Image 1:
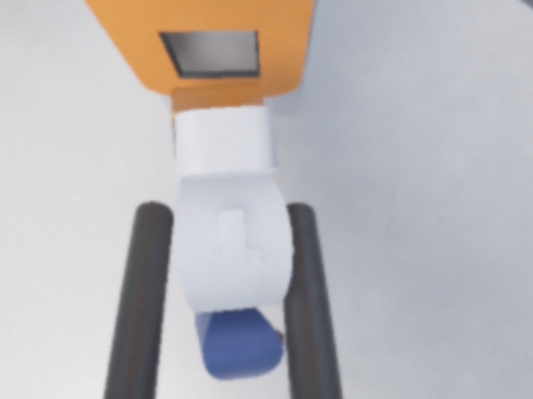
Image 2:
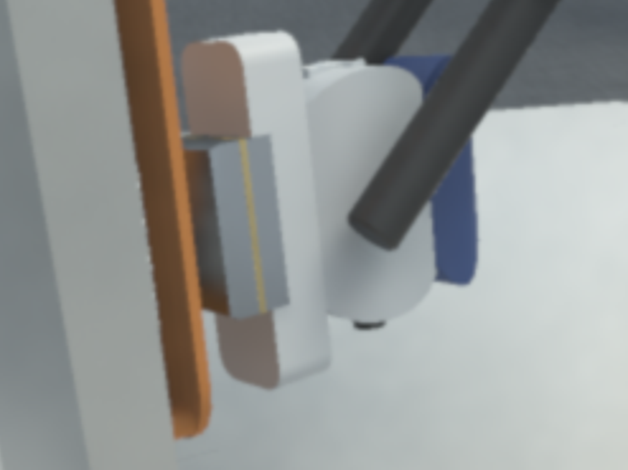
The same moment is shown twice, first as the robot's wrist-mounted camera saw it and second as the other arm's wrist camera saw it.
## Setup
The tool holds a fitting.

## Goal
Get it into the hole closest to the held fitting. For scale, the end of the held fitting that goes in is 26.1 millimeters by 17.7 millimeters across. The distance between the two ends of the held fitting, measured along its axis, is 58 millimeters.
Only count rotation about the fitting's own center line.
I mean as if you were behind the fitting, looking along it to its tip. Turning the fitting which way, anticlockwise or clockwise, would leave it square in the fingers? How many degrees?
Anticlockwise, 5°
